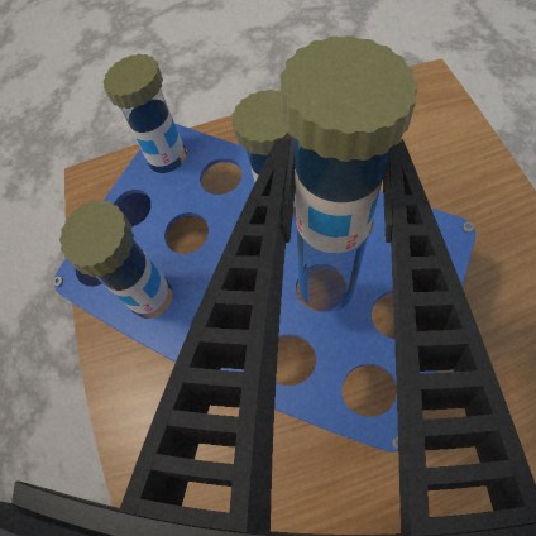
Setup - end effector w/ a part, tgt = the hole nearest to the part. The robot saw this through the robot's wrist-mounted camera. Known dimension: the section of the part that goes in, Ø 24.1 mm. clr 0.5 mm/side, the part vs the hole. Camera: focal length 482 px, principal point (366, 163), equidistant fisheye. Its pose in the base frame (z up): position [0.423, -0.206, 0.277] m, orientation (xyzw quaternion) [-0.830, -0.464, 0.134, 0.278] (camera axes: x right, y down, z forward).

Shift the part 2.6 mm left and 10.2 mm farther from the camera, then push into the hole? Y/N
No. Tilt the part's upper end 4° left, pivoting on its bottom. Then make that move, and slide it straight in.

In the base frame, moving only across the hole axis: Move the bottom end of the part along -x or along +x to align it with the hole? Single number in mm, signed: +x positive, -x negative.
-10.4

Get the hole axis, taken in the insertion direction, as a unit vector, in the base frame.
[0.00, 0.00, -1.00]

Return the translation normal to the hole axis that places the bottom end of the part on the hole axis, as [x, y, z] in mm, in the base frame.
[-10.4, 1.8, 0.0]
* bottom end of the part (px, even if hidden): (326, 286)
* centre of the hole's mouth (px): (321, 287)
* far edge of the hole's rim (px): (318, 264)
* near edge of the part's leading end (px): (329, 310)
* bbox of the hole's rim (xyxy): [295, 263, 346, 311]
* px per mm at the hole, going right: 2.0
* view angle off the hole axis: 21°
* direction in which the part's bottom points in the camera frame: [-0.11, 0.58, 0.81]
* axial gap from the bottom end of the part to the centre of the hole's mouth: 26.2 mm
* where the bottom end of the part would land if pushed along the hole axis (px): (328, 306)
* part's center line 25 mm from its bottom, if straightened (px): (324, 263)
